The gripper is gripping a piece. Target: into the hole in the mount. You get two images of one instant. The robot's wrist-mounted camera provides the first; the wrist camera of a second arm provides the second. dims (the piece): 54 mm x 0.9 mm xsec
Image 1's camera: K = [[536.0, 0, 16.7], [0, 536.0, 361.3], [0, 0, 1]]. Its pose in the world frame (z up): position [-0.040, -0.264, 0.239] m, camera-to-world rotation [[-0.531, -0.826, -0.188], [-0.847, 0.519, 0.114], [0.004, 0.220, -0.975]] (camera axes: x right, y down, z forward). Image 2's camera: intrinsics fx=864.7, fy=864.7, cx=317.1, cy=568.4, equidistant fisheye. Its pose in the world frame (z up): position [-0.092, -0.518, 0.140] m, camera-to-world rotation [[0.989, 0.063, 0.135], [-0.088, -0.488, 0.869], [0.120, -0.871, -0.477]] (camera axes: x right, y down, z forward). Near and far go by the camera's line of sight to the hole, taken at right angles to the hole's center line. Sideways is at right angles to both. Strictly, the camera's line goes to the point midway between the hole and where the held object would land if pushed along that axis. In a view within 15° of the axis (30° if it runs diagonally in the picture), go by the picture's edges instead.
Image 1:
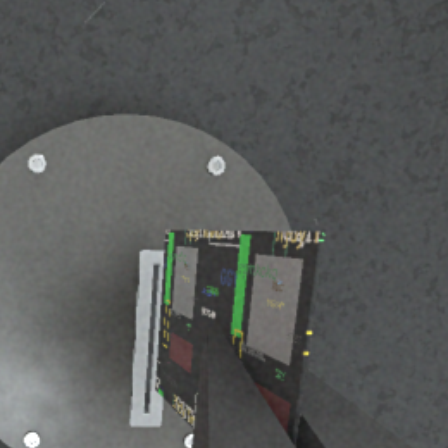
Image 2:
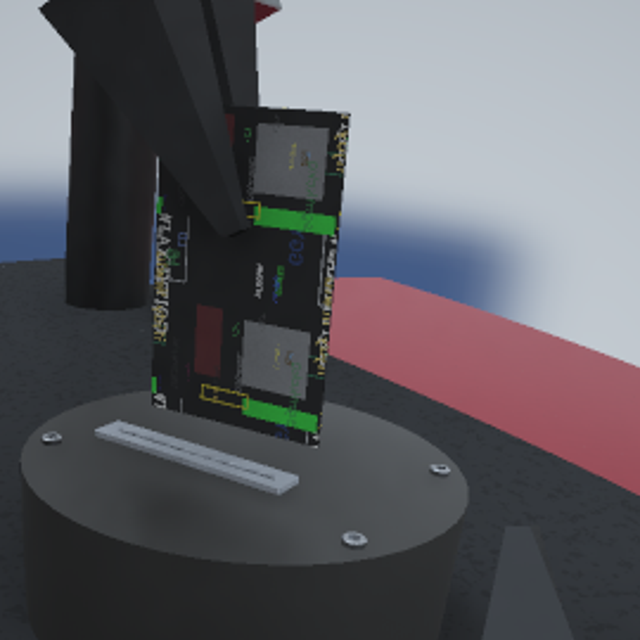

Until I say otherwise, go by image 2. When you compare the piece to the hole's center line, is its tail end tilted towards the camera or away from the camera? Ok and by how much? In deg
0.8° towards
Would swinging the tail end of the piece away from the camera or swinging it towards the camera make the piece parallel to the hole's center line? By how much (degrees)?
0.8° away
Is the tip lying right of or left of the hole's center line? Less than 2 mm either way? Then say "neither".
right
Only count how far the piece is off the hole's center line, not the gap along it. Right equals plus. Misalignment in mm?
10.3 mm
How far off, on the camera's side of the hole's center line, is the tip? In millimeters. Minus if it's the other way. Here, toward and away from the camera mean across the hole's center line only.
6.2
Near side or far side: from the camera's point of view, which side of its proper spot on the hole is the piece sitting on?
Near side
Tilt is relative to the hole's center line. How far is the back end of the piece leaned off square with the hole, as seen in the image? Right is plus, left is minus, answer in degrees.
-2.1°
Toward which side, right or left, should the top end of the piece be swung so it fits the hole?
right
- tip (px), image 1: (161, 312)
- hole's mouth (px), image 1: (151, 341)
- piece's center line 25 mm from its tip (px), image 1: (186, 325)
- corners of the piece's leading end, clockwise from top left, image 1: (165, 234), (167, 234), (157, 385), (155, 385)
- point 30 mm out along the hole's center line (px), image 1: (175, 359)
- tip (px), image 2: (230, 424)
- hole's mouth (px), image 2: (192, 451)
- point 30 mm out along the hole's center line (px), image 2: (199, 350)
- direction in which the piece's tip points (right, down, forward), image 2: [-0.08, 0.87, 0.49]
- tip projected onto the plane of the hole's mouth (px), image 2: (227, 462)
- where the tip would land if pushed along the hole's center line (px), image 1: (152, 308)
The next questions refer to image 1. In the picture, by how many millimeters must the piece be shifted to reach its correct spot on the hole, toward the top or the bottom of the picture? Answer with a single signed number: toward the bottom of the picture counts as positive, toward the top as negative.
+10.2 mm
